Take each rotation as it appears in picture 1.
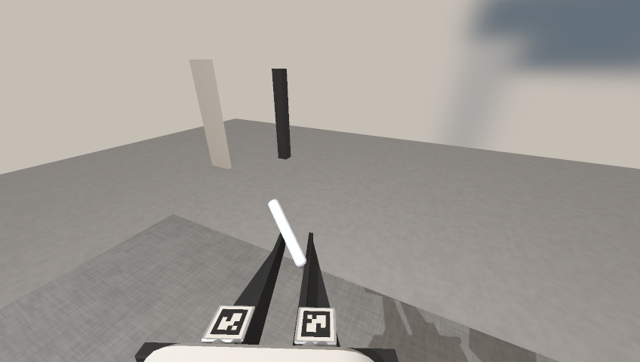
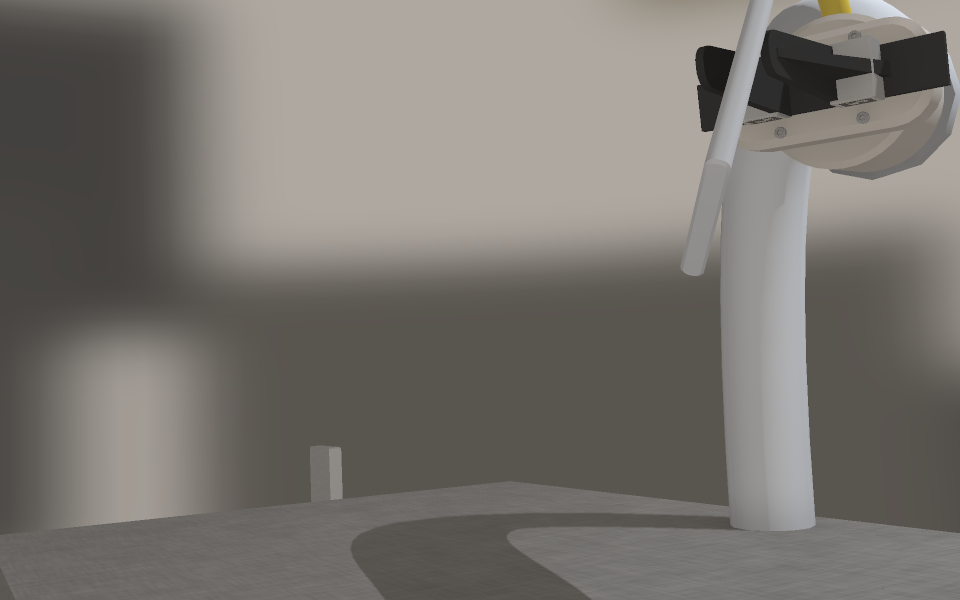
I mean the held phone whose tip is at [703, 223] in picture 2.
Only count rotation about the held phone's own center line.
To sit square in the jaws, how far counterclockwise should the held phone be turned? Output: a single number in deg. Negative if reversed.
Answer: -29
